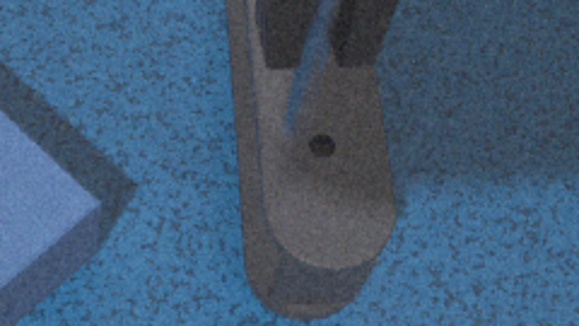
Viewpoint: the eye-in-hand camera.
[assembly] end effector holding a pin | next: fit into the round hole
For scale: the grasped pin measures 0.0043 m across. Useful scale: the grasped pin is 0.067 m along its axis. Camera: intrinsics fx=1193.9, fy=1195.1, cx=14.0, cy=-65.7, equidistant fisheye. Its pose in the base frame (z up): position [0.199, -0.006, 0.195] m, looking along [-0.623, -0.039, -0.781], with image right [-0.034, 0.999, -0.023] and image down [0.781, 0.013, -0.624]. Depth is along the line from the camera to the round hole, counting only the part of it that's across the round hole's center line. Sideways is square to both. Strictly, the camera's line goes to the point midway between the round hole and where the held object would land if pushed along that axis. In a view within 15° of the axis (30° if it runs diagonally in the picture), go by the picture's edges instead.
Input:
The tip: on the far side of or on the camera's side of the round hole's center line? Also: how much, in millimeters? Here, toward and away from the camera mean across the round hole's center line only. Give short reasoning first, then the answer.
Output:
Tip at [294, 136], round hole at [322, 145]
Gap along the axis ≈ 4.9 mm
Pushed straight in, it lands at [289, 150]
Its miss has a component of 16.3 px towards the camera
Scale that way ≈ 5.25 px/mm
Offset = 16.3 / 5.25 = 3.1 mm
So: Camera's side, 3.1 mm
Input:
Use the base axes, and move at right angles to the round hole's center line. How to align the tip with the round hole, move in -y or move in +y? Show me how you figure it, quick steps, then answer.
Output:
Move right ≈ 4.9 mm, along [0.40, 0.92, 0.00]
Move away from the camera ≈ 3.1 mm, along [-0.92, 0.40, 0.00]
y: 4.9 × 0.92 + 3.1 × 0.4 = 5.7 mm
So: +y
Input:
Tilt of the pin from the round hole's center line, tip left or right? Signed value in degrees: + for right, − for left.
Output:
2
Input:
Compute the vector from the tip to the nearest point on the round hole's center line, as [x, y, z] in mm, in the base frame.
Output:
[-0.9, 5.7, 0.0]
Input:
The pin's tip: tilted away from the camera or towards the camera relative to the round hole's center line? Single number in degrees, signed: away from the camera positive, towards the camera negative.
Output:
9
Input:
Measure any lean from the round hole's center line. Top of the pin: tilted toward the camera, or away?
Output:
Toward
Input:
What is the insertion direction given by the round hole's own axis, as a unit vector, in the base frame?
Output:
[0.00, 0.00, -1.00]
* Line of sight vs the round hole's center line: 31°
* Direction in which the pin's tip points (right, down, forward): [0.13, 0.52, 0.85]
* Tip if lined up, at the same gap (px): [328, 131]
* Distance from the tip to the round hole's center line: 5.8 mm
